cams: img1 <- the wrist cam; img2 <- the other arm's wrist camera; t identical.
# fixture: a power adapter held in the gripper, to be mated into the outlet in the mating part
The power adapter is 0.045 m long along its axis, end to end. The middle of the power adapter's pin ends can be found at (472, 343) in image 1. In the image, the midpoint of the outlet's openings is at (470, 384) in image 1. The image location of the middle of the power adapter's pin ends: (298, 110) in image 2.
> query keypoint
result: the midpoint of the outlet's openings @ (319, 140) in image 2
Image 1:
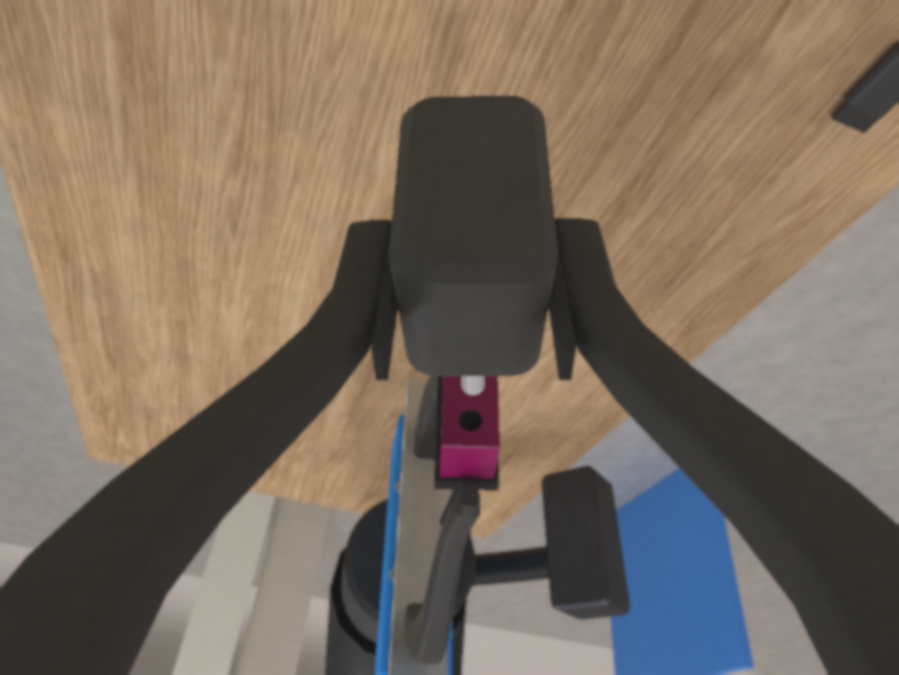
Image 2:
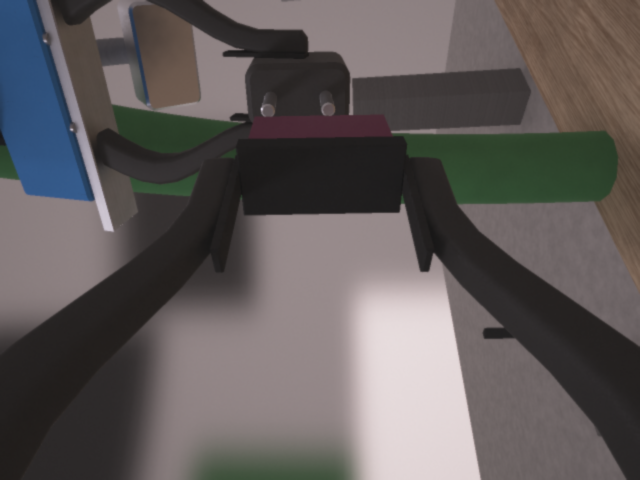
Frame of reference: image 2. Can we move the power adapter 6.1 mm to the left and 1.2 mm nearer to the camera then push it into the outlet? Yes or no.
No. That move goes the wrong way. Tilt the power adapter's rear end 3 degrees nearer to the camera, pivoting on its leading end. Shift the power adapter 6.1 mm to the right and 1.2 mm nearer to the camera. Then push it straight in.
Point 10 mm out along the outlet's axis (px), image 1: (473, 363)
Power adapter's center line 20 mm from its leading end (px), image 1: (472, 282)
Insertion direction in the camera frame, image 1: [-0.02, 0.56, 0.83]
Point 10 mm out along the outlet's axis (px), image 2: (318, 126)
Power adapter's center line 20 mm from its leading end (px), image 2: (298, 95)
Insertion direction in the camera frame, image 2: [0.02, 0.56, -0.83]
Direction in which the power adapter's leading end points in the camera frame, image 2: [0.03, 0.51, -0.86]
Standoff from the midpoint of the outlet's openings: 27.6 mm
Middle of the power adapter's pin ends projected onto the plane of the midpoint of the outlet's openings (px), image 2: (296, 144)
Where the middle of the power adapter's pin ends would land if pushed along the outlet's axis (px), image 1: (466, 407)
